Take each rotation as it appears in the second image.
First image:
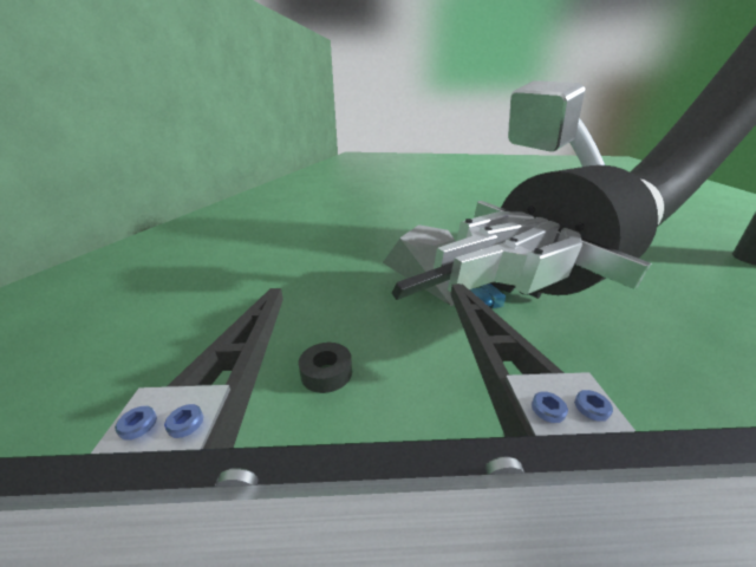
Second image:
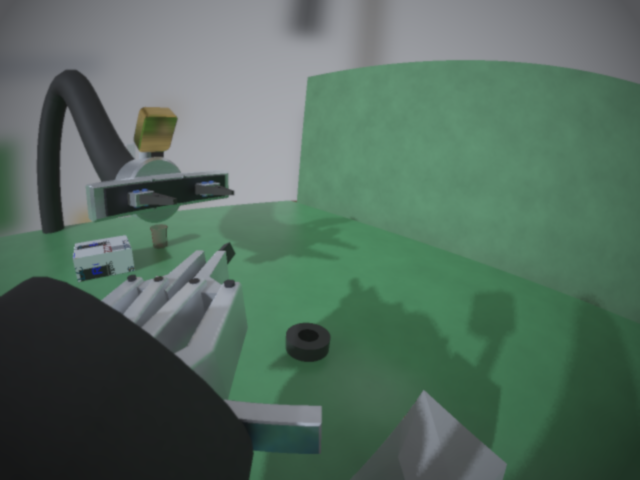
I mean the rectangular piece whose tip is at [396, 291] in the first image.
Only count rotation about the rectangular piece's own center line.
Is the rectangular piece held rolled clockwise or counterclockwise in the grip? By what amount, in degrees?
22° counterclockwise

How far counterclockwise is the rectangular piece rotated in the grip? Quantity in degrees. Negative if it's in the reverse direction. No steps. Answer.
+22
